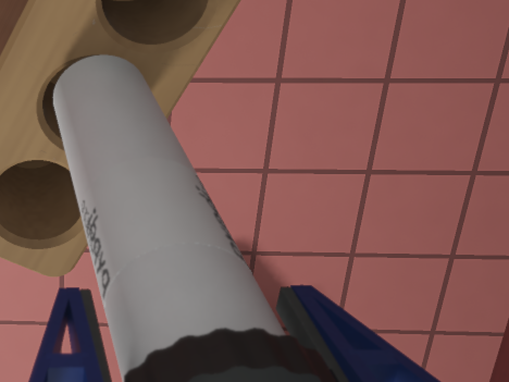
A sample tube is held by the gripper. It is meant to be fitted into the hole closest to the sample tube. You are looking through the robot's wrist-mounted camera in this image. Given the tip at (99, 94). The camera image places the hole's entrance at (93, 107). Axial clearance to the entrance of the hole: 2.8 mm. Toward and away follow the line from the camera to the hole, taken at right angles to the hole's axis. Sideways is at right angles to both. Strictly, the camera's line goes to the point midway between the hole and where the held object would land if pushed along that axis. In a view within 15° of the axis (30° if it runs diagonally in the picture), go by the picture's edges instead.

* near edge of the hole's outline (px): (78, 64)
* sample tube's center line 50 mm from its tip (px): (149, 222)
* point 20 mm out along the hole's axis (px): (105, 144)
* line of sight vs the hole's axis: 30 degrees
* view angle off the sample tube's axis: 34 degrees
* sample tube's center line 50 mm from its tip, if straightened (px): (139, 207)
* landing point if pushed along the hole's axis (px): (97, 90)

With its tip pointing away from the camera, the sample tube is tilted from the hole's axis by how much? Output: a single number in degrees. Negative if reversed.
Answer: -5

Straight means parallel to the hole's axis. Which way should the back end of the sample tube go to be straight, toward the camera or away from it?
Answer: Toward the camera, by 5°.

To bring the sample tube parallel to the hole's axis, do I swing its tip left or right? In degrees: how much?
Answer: right, 1 degree

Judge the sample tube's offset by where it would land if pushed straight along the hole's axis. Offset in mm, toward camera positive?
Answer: 5.2 mm

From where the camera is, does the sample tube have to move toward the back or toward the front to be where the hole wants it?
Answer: back
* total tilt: 5 degrees
